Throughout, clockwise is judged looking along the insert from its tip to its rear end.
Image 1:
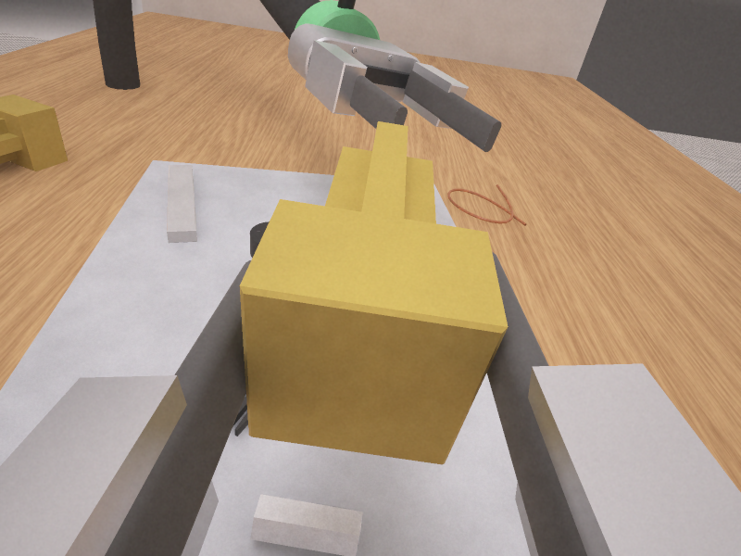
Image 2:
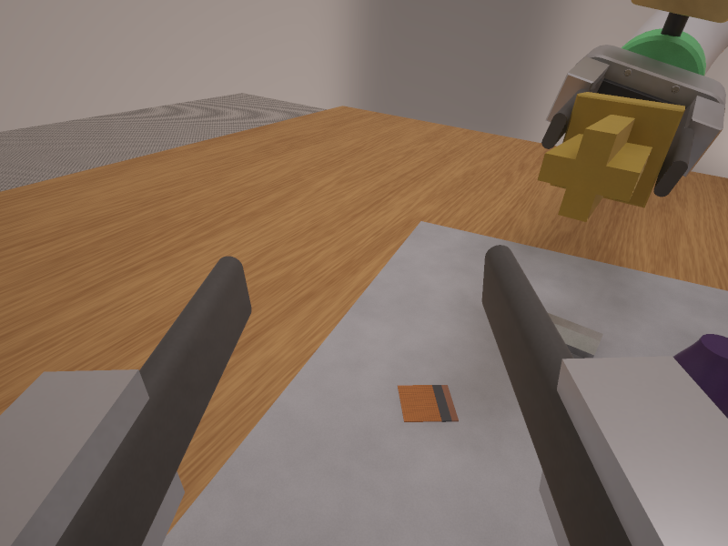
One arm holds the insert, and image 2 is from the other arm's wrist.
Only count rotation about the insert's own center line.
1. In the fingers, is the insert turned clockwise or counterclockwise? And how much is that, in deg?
counterclockwise, 11.7 degrees

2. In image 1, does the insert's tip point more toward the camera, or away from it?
away

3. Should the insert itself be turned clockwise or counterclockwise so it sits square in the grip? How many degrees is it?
clockwise, 11.7 degrees
